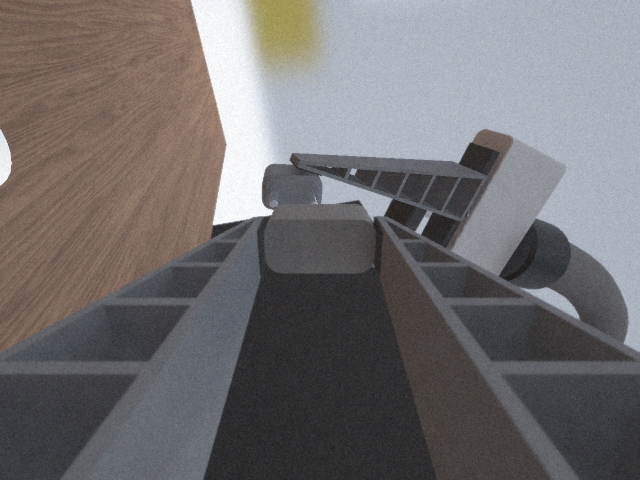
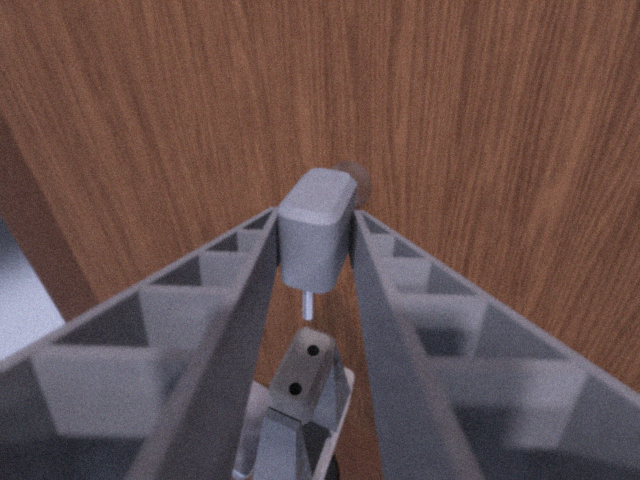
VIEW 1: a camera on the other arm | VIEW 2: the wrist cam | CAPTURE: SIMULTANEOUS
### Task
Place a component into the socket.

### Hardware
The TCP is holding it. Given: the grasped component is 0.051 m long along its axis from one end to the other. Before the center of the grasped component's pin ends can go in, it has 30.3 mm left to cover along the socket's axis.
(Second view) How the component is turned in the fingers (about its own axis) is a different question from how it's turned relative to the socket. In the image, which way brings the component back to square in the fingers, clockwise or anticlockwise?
anticlockwise
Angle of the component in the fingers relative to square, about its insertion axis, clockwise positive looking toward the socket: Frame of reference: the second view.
+17.4°
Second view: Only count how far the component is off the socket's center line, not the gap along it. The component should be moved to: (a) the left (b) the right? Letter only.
a
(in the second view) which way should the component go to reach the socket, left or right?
left
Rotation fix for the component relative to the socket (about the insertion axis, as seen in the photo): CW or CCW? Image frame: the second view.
CW
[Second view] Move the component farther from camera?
No
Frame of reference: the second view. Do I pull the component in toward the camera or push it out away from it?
Pull it in toward the camera, 14.9 mm.
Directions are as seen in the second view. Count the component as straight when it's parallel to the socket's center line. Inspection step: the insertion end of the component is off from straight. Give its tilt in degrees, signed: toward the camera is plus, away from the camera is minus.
5.8°
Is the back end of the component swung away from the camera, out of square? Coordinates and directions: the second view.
Yes
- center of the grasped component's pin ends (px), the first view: (293, 205)
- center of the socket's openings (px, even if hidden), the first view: (326, 230)
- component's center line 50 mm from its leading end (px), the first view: (291, 180)
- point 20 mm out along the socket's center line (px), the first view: (326, 215)
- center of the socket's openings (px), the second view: (304, 368)
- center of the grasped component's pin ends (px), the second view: (315, 299)
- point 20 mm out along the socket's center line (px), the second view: (304, 345)
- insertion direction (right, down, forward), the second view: [-0.02, 0.72, 0.69]
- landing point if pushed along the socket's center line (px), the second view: (314, 338)
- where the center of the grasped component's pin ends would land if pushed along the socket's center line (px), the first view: (287, 226)
